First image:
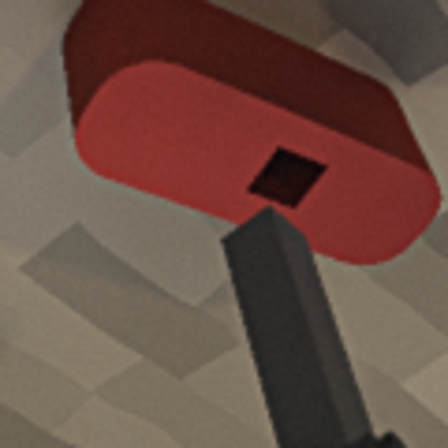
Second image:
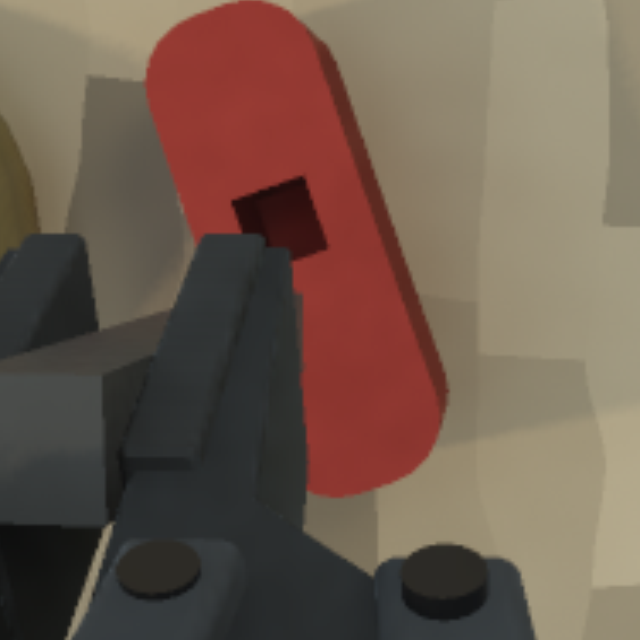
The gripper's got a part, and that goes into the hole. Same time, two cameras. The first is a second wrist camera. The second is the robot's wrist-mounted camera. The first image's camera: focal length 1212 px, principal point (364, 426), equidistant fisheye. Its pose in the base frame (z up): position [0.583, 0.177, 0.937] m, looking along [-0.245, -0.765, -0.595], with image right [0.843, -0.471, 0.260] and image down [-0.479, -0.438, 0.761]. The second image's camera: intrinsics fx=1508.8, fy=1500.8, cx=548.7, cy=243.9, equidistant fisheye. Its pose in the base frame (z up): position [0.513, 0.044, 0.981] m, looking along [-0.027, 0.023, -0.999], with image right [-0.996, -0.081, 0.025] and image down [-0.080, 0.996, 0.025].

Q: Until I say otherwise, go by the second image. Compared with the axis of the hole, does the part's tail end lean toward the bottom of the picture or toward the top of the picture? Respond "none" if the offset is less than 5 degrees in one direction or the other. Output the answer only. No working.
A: none
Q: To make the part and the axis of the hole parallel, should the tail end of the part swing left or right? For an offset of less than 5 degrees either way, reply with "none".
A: none
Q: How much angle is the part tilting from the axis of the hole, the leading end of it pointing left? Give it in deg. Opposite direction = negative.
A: 0
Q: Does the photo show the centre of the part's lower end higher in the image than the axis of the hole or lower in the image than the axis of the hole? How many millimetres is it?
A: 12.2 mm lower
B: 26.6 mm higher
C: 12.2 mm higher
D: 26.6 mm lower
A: A
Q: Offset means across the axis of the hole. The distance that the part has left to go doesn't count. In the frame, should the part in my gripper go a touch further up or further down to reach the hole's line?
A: up
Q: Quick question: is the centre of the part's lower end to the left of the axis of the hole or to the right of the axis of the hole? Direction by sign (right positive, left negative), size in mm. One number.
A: 1.7
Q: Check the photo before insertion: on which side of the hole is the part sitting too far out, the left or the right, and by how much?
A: The right, 1.7 mm
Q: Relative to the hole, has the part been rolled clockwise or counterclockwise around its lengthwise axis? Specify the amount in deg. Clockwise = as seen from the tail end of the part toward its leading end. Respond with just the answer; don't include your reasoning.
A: 19 degrees clockwise
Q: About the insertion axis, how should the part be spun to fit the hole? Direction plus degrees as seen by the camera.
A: CCW 19°
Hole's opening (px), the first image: (287, 178)
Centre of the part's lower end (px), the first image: (263, 237)
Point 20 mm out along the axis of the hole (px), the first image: (314, 258)
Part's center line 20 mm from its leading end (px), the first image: (293, 334)
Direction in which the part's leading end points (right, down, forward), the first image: [-0.26, -0.76, 0.60]
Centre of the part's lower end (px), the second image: (264, 331)
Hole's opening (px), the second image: (279, 224)
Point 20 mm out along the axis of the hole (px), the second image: (254, 226)
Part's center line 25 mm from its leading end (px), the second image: (224, 351)
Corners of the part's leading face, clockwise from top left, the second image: (225, 292), (302, 292), (303, 370), (226, 370)
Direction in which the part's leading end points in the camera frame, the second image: [-0.03, -0.02, 1.00]
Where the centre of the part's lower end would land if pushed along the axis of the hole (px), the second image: (292, 317)
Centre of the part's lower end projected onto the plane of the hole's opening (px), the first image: (234, 144)
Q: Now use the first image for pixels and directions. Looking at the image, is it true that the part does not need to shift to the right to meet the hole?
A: No
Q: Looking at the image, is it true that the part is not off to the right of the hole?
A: Yes
